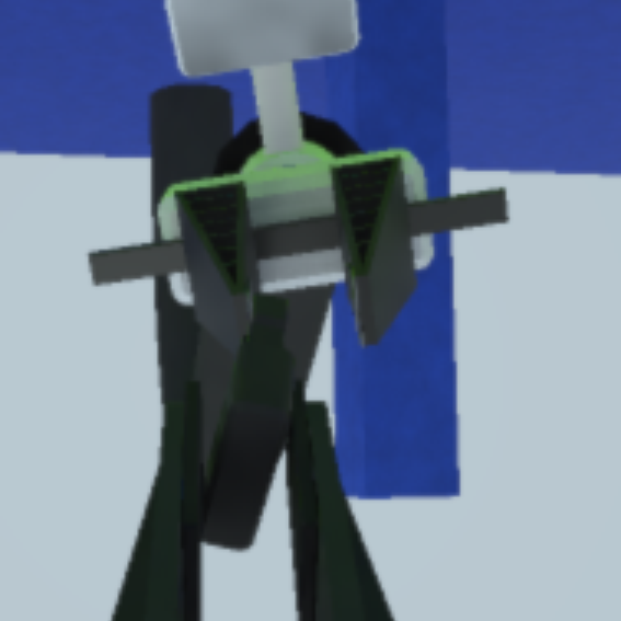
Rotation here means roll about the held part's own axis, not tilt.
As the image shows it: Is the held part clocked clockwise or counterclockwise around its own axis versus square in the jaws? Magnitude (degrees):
clockwise, 13°
